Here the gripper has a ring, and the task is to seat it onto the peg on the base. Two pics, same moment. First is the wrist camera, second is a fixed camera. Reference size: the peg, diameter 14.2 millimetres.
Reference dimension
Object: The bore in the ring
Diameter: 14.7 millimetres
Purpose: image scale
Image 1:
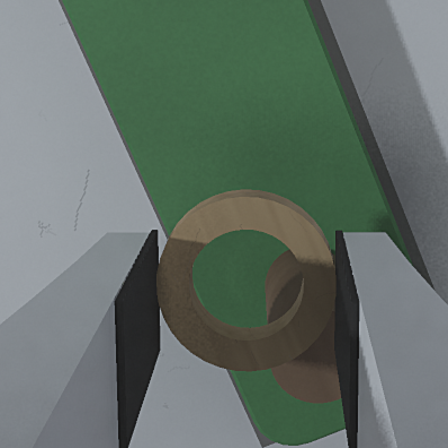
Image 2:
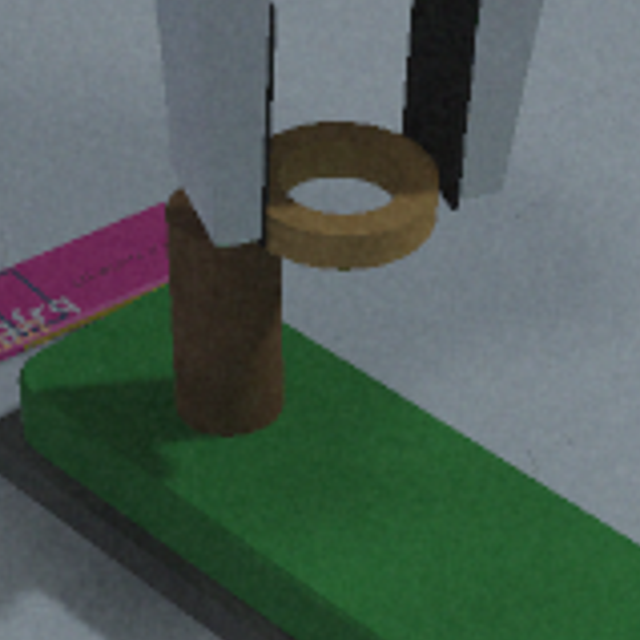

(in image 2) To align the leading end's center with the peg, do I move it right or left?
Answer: left
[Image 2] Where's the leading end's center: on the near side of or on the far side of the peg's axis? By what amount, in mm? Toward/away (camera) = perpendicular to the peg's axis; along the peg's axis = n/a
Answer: near side, 9.9 mm
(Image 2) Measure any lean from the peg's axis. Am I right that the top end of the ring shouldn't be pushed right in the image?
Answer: Yes
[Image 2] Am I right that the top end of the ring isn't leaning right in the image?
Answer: No
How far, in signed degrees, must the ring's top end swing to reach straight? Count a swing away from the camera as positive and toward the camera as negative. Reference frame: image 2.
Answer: +2°
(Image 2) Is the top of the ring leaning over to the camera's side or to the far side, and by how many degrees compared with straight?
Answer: To the camera's side, 2 degrees.
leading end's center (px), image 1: (247, 274)
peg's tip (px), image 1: (319, 357)
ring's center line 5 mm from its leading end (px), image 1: (246, 285)
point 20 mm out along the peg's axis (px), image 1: (331, 422)
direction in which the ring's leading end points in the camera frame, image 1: [0.01, -0.18, 0.98]
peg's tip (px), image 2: (222, 207)
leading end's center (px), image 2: (339, 213)
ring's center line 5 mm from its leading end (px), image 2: (341, 177)
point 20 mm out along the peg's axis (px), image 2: (217, 60)
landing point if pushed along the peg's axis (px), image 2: (339, 249)
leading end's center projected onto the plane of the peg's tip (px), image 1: (247, 262)
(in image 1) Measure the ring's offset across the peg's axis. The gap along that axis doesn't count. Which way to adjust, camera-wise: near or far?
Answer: Far.
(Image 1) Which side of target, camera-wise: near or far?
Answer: Near.
